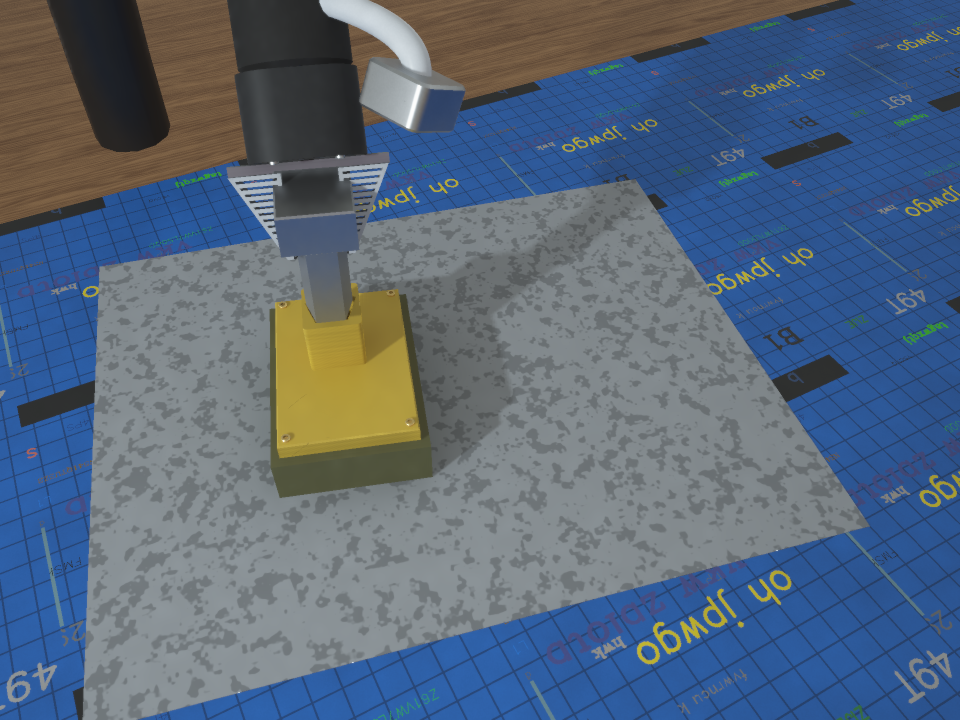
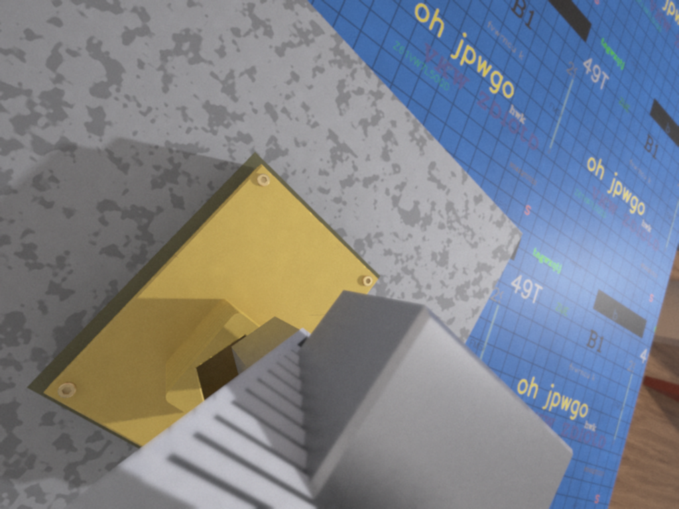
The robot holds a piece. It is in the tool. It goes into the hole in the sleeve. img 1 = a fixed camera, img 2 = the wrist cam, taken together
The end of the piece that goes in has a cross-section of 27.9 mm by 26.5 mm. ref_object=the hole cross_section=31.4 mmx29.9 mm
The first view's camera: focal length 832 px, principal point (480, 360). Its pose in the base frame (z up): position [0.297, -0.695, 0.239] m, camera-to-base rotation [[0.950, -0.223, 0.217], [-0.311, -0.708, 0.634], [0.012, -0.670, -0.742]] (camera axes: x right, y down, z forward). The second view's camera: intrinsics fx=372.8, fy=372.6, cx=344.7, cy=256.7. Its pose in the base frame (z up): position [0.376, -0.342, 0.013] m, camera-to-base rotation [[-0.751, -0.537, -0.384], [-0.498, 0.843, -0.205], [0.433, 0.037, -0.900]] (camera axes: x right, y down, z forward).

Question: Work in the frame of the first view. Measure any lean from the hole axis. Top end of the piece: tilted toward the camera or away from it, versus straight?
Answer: Toward

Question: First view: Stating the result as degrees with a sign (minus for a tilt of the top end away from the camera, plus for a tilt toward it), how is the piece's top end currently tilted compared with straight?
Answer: +2°

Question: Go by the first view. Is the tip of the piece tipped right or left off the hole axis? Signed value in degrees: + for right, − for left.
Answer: -1

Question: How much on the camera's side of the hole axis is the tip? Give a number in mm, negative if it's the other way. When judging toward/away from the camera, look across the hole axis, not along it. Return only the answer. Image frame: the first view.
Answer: +13.2

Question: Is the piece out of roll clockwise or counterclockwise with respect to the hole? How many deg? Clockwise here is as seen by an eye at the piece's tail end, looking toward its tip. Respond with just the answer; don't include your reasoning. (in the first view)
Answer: counterclockwise, 1°
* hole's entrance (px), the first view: (330, 305)
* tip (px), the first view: (330, 307)
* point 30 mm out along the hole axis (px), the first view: (324, 269)
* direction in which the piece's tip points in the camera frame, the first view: [-0.03, 0.65, 0.76]
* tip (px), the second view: (271, 358)
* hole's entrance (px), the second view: (240, 380)
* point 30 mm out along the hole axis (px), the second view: (259, 414)
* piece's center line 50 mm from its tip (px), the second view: (330, 413)
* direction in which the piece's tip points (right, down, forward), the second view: [-0.44, 0.00, 0.90]
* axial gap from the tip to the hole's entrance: 11.2 mm
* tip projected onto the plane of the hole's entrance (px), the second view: (264, 350)
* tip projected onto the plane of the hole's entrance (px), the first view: (332, 320)
